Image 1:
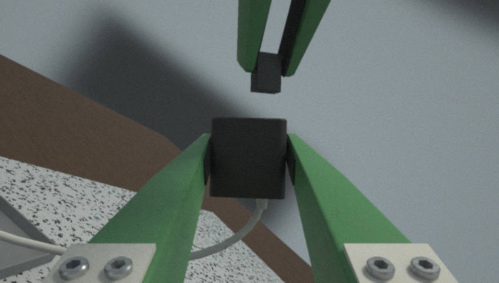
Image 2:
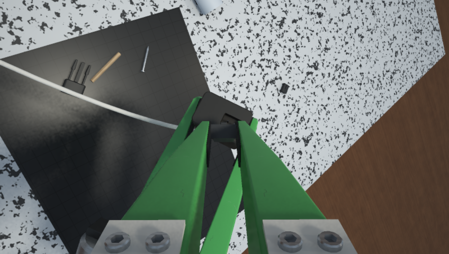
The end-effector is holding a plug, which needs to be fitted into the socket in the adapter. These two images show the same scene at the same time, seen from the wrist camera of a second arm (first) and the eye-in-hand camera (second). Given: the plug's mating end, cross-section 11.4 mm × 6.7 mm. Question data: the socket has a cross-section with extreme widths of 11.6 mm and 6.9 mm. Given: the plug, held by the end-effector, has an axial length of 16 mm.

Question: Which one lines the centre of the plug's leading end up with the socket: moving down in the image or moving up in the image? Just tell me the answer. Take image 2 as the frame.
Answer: up

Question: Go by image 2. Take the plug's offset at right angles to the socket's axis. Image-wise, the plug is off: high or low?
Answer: Low

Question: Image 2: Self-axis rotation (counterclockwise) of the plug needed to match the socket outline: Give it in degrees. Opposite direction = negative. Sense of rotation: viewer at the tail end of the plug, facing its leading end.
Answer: -27

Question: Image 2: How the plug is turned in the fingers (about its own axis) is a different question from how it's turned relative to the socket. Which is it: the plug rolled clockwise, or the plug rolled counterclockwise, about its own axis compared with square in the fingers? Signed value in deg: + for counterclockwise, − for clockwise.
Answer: 0

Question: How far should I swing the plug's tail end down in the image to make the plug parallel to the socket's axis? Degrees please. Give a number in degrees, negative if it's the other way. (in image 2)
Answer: 0
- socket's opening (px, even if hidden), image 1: [264, 119]
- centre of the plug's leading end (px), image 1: [265, 92]
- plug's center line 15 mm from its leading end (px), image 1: [266, 56]
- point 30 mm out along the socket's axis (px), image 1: [266, 52]
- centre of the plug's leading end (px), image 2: [223, 136]
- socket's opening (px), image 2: [231, 121]
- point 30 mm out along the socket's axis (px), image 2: [232, 109]
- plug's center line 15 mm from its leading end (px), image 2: [223, 131]
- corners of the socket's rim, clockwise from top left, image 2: [225, 112], [242, 120], [237, 131], [219, 122]
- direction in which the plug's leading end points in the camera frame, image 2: [0.00, 0.19, 0.98]
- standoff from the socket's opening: 11 mm
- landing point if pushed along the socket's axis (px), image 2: [223, 138]
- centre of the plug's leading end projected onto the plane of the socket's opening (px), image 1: [264, 117]
